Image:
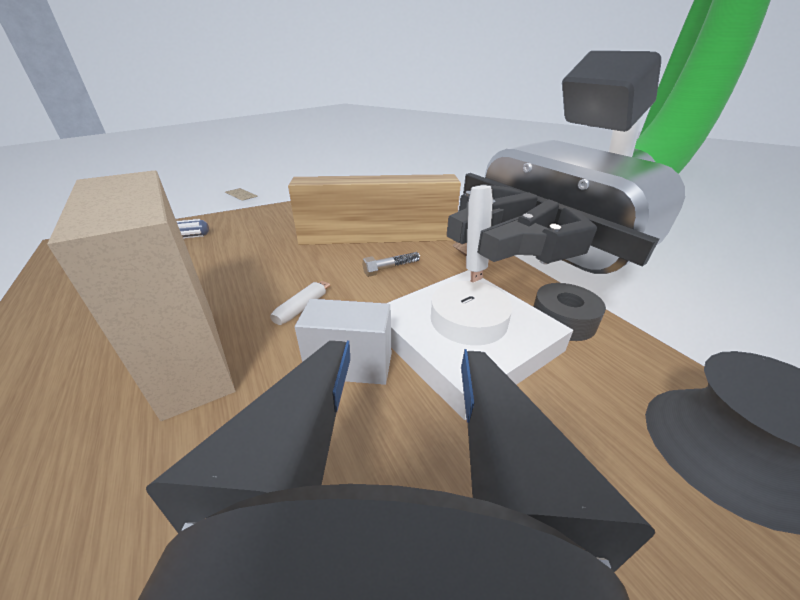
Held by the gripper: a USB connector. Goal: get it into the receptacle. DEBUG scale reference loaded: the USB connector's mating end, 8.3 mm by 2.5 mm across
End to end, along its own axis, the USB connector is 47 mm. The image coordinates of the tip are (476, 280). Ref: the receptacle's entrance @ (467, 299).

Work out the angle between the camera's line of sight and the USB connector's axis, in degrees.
65 degrees
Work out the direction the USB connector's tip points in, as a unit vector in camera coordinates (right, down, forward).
[0.06, 0.88, 0.47]
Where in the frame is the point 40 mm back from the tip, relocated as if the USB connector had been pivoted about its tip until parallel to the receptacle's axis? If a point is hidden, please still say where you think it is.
(487, 206)
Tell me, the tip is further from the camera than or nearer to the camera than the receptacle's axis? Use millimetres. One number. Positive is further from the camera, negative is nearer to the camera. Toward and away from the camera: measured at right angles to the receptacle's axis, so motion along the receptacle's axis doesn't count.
2
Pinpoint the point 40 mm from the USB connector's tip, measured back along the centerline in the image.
(480, 203)
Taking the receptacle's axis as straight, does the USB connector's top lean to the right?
No
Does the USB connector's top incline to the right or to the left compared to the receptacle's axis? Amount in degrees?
Left, 5 degrees
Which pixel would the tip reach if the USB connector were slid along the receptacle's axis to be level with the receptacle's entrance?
(473, 298)
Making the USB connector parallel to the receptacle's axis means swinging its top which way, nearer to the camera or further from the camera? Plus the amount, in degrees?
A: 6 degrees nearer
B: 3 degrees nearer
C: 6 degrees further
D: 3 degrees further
A
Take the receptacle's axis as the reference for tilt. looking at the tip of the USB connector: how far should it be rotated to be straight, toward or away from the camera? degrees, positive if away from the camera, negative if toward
+6°
